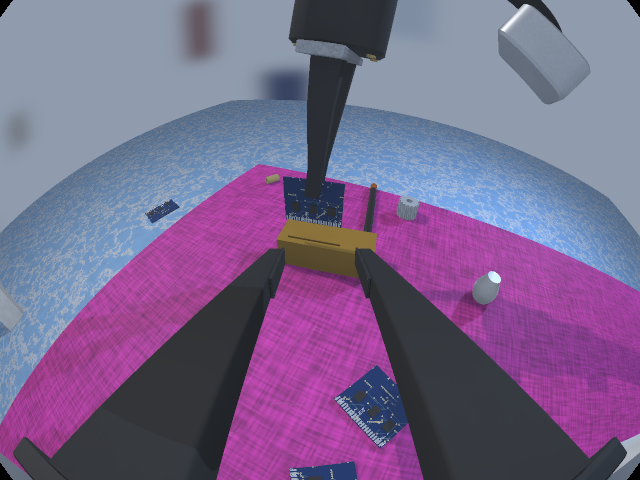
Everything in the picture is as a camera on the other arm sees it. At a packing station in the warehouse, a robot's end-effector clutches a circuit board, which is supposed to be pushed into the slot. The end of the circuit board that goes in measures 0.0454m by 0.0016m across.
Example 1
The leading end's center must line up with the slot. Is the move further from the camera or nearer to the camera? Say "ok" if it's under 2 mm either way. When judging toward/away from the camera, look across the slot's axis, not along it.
ok
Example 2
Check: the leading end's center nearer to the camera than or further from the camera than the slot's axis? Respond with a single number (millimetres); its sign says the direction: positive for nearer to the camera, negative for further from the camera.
-0.1
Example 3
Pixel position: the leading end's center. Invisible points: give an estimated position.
[313, 222]
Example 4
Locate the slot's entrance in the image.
[313, 240]
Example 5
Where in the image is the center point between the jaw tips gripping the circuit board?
[313, 192]
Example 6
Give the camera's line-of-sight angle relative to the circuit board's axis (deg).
53°
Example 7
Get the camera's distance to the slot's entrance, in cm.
20.5 cm
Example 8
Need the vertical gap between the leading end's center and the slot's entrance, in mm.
18.9 mm
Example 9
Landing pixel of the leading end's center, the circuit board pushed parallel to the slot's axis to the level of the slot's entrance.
[313, 240]
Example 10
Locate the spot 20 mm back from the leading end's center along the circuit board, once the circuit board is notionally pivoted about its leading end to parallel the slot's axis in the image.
[313, 201]
